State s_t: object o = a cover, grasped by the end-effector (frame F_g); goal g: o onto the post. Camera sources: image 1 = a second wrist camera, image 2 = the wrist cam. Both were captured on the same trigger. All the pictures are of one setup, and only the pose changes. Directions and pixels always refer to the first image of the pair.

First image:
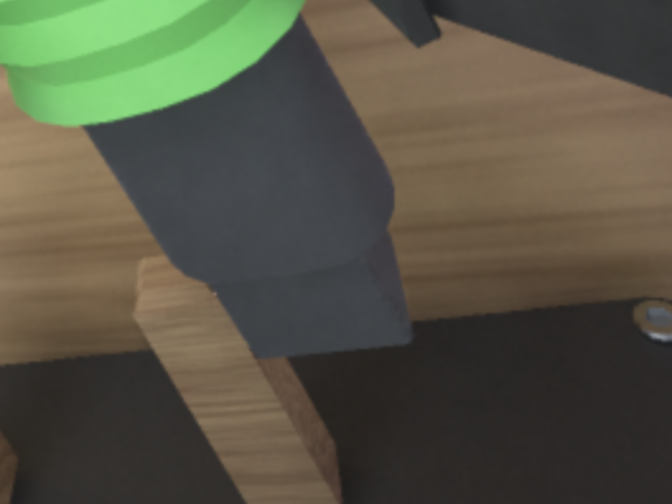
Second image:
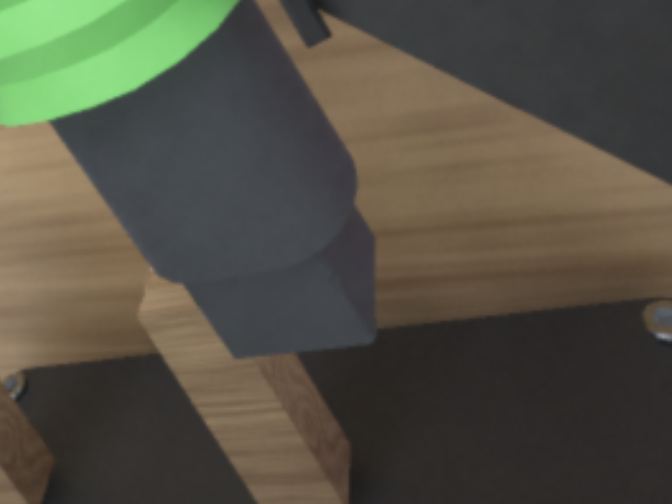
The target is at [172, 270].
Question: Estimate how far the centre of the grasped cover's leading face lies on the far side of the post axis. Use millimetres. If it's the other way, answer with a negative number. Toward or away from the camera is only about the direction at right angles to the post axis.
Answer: -15

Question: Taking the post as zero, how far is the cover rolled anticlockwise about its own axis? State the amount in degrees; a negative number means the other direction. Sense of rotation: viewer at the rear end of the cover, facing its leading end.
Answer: -0.9

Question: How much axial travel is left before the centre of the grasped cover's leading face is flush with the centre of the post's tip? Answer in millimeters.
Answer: 1 mm

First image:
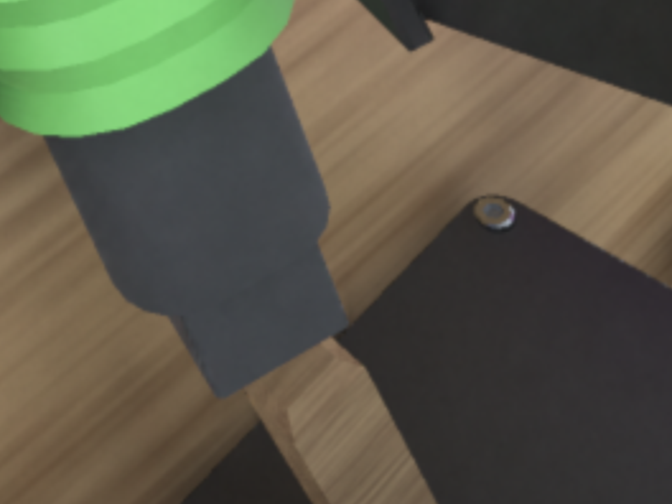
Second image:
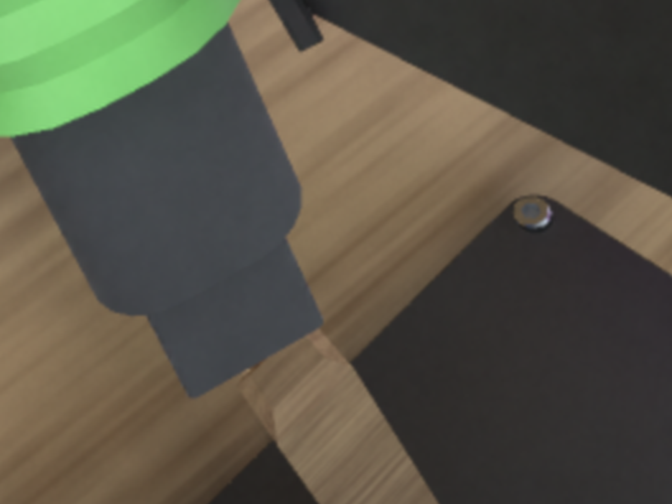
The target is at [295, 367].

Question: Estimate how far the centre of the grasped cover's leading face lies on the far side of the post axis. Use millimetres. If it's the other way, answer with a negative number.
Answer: 0

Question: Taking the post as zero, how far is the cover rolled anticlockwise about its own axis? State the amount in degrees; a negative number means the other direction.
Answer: -10.3

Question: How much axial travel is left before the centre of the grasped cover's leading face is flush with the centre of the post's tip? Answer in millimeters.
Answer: 12 mm

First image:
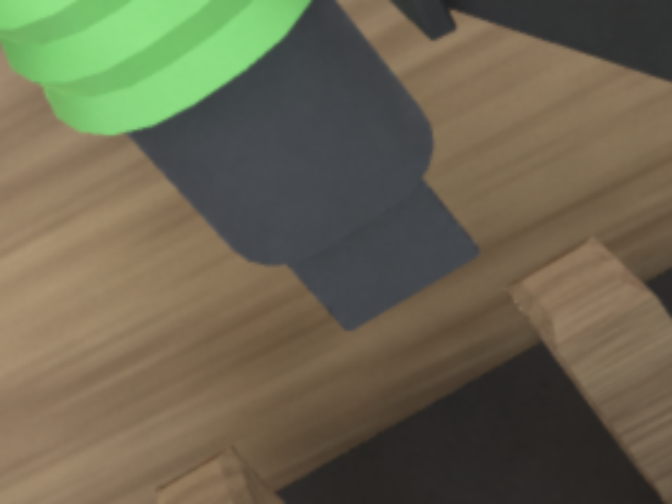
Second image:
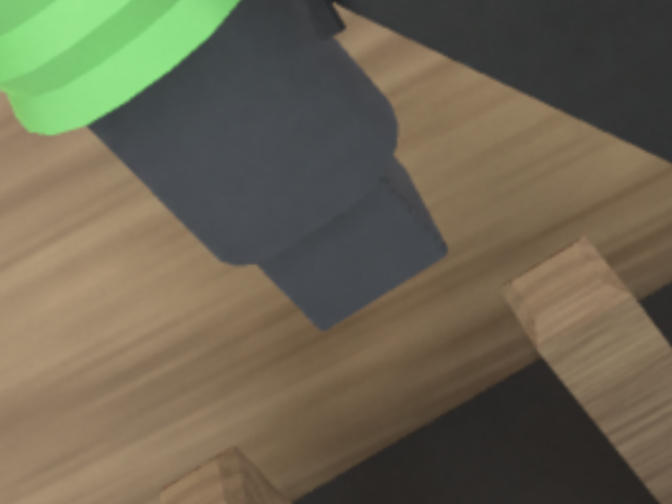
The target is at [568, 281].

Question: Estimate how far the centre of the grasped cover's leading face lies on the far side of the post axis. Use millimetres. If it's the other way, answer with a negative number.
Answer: -1

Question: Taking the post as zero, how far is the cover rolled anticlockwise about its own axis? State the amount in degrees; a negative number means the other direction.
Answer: -1.7

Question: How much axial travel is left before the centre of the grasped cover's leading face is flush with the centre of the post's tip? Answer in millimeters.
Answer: 19 mm
